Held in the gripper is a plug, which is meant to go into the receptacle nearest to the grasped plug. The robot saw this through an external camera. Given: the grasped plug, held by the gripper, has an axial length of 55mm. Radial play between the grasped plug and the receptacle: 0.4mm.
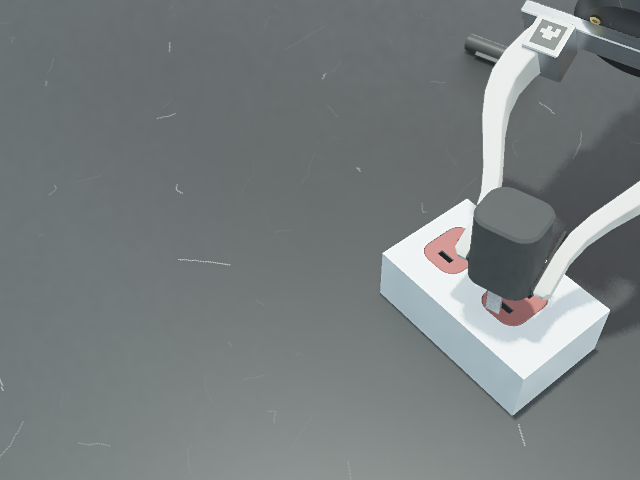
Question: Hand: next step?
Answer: Swing the plug's top 3 degrees right, pivoting on its tip. Roll it 14 degrees clockwise, as seen from its top. Shift the plug 0.59 cm right and 0.72 cm to the far side. Then slide it straight in.
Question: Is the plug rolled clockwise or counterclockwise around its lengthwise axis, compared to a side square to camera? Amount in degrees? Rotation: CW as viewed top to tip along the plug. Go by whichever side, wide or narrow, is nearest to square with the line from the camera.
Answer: 22 degrees clockwise
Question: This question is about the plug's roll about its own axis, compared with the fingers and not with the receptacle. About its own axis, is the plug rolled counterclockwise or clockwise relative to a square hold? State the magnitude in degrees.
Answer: 0 degrees
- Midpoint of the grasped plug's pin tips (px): [500, 300]
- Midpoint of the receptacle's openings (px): [514, 299]
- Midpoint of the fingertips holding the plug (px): [499, 276]
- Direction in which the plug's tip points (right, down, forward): [0.06, 0.67, 0.74]
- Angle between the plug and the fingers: 64 degrees
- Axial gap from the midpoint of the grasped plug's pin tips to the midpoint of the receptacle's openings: 0.57 cm
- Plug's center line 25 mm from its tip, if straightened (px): [509, 263]
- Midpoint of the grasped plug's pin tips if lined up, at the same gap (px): [516, 291]
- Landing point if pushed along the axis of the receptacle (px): [498, 308]
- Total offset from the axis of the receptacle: 0.93 cm
